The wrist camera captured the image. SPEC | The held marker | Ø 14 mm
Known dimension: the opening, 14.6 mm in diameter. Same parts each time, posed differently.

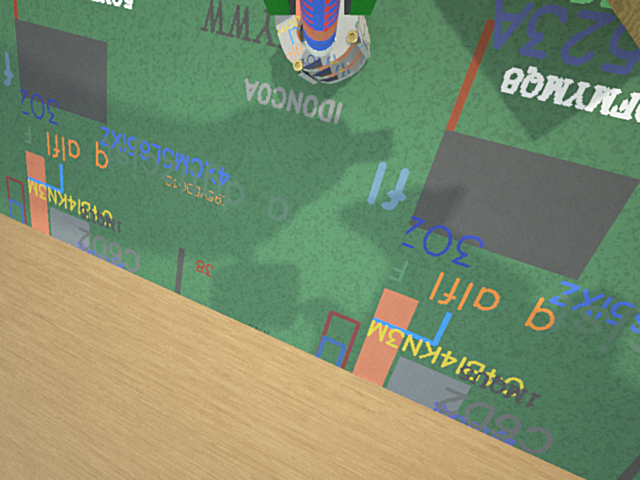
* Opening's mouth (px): (309, 28)

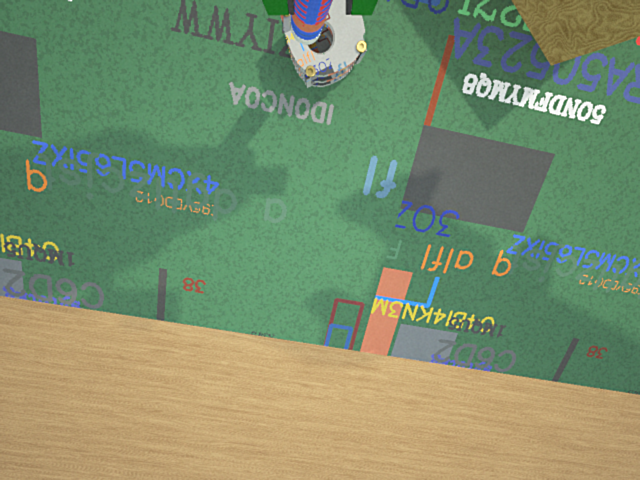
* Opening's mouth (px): (319, 37)

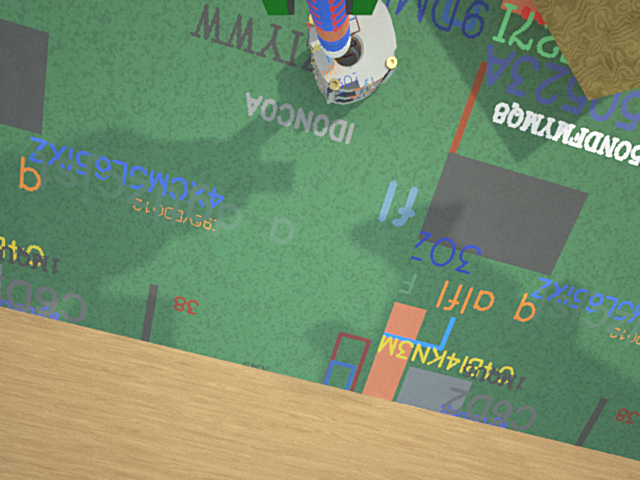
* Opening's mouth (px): (347, 49)

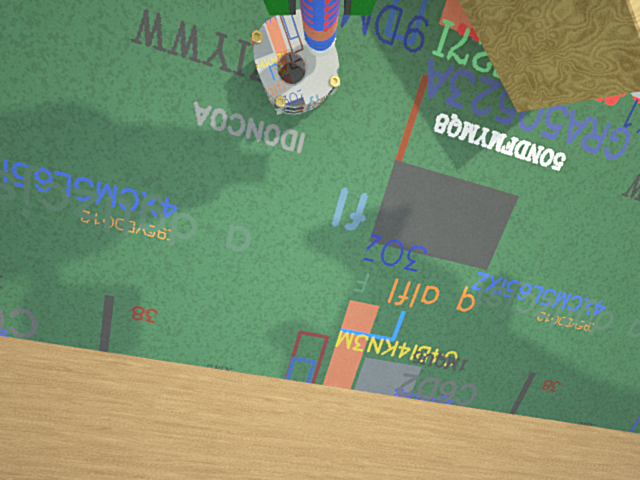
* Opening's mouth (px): (291, 67)
